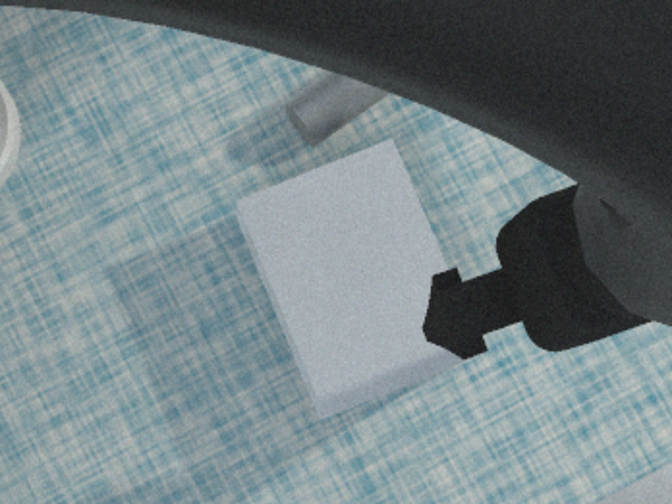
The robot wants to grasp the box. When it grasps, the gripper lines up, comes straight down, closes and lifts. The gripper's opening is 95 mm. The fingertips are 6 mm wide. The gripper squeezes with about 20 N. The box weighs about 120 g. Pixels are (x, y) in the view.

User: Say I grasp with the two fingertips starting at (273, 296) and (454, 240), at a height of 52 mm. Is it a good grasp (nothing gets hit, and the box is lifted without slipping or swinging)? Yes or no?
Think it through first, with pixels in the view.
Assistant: Way in: clear.
Between the pads: nothing. They close 3 mm short of it.
Answer: No
